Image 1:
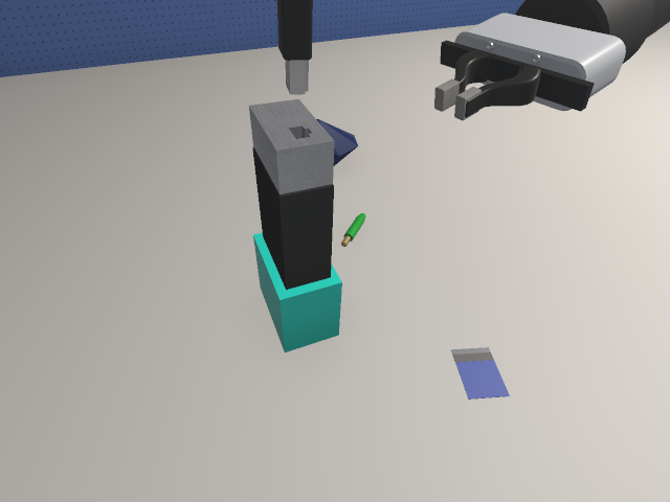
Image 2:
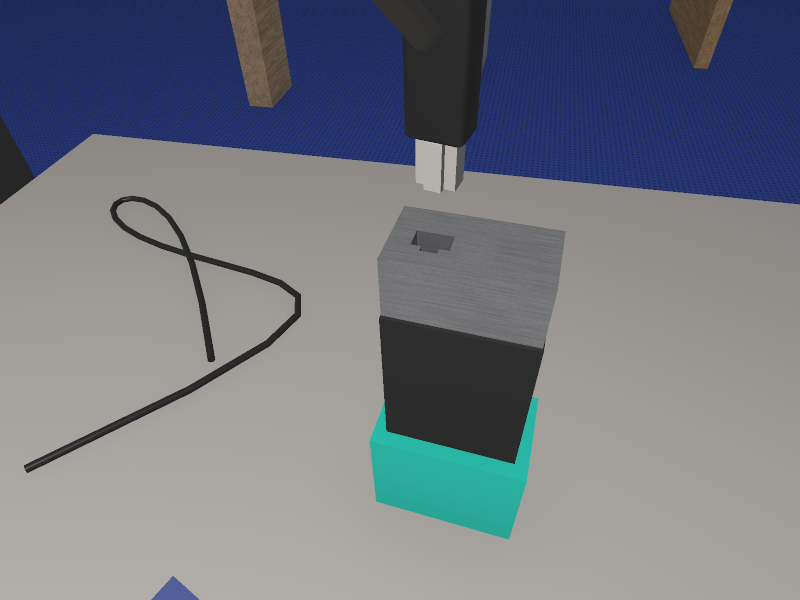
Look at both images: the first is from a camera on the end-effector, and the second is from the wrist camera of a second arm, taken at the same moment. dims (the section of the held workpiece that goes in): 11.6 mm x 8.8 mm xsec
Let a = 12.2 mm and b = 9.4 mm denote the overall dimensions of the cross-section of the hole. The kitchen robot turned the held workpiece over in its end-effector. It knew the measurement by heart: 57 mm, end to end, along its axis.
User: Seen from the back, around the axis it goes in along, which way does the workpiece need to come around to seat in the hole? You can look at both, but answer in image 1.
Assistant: Counterclockwise
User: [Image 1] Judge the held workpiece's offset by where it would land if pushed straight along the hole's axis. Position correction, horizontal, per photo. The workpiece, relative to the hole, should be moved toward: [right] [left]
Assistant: Right
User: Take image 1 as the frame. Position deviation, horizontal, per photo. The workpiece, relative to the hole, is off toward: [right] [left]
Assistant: Left
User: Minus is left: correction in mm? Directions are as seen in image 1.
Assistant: 1 mm
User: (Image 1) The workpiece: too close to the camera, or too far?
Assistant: Too far
